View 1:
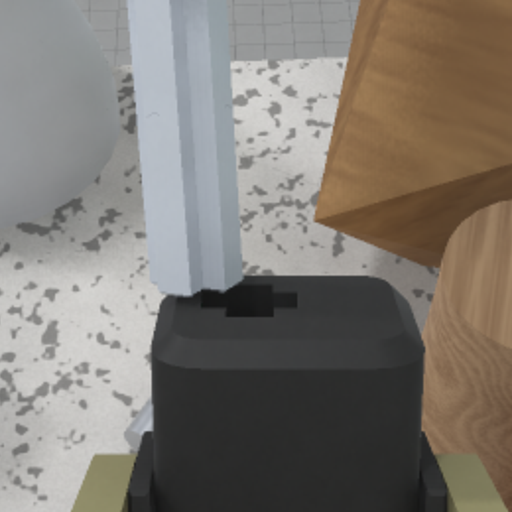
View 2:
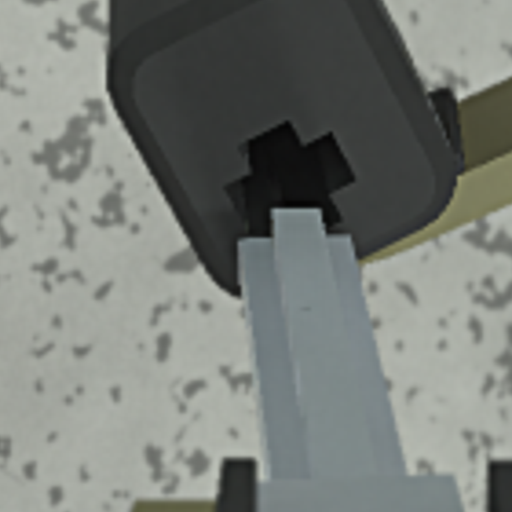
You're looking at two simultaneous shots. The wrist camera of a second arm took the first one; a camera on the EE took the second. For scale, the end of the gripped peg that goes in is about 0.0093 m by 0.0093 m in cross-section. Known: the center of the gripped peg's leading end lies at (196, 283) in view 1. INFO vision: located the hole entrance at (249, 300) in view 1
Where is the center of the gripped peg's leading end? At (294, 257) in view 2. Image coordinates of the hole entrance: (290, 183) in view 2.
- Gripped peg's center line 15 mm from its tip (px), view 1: (187, 147)
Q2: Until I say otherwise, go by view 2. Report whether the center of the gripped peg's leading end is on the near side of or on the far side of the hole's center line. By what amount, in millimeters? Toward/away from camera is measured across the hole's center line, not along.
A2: 6 mm to the far side
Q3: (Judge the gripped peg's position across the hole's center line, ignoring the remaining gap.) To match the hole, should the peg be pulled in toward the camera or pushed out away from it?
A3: Pulled in
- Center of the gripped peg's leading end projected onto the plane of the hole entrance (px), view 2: (293, 253)
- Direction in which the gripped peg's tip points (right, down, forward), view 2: [-0.11, -0.33, 0.94]
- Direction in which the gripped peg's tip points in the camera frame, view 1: [0.05, 0.96, 0.29]
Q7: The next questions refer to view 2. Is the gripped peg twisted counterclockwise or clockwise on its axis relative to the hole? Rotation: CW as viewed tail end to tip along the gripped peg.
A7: Clockwise
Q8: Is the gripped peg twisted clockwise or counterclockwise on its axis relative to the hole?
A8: Clockwise
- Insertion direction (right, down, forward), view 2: [-0.10, -0.27, 0.96]
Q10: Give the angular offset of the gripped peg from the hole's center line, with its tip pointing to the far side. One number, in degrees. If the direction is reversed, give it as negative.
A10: -3
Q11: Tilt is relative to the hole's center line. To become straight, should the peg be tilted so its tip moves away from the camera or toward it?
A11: It should be tilted so its tip moves away from the camera.
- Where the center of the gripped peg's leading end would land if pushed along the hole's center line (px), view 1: (196, 291)
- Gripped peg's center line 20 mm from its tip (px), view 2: (315, 368)
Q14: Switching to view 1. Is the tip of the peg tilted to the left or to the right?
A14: The tip is tilted to the right.
